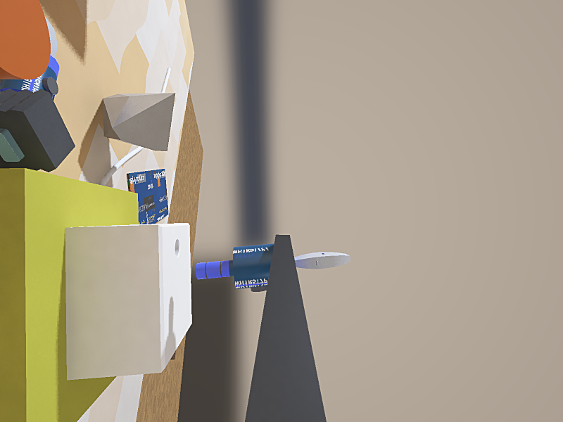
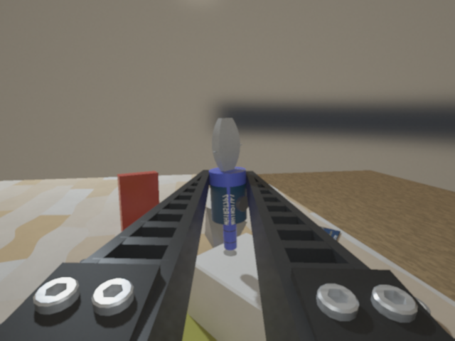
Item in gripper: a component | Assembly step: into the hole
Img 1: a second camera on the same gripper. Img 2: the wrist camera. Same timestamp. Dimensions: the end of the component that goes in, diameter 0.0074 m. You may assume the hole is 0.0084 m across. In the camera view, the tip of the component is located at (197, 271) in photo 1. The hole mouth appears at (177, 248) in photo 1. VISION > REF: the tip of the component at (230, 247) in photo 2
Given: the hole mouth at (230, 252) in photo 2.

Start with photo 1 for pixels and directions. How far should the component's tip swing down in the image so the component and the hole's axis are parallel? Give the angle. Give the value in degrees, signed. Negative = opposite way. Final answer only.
-3
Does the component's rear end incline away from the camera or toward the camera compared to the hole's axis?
Toward
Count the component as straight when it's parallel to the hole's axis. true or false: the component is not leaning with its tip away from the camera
false
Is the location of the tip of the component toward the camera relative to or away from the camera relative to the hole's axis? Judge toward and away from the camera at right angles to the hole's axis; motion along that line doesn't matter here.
Toward
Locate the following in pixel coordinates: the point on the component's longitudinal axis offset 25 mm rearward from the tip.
(252, 266)
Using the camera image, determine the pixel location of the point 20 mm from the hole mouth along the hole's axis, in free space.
(219, 246)
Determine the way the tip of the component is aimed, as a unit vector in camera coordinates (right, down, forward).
[-0.99, 0.08, -0.06]
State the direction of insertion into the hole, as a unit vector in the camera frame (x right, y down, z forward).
[-1.00, 0.03, -0.10]
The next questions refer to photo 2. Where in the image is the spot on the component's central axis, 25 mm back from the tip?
(228, 203)
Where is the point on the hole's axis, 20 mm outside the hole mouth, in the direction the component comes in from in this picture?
(231, 221)
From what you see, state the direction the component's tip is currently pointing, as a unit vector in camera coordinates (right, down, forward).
[0.04, 0.98, 0.19]
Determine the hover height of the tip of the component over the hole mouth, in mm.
11.3
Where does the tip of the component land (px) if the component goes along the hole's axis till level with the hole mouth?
(230, 265)
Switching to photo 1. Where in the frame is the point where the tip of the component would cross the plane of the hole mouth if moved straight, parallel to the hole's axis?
(171, 272)
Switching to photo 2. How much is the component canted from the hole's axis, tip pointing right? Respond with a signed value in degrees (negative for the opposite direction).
+4
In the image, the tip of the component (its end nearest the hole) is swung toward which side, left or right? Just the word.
right
